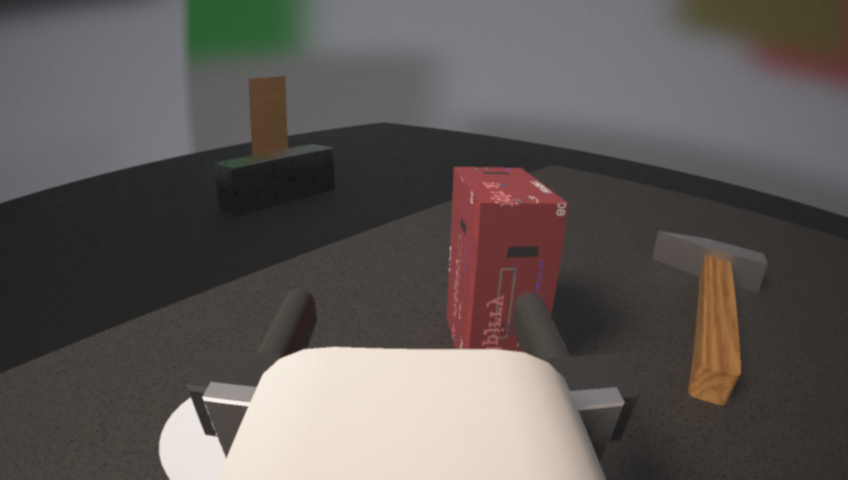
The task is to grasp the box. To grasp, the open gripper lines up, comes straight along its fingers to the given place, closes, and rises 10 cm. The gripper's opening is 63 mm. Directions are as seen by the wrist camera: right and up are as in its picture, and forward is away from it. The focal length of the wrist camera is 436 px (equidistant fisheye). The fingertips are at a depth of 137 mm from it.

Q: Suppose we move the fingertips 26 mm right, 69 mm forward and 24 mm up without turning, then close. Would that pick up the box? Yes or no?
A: No

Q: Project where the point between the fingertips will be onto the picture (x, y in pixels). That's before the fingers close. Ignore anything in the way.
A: [472, 237]
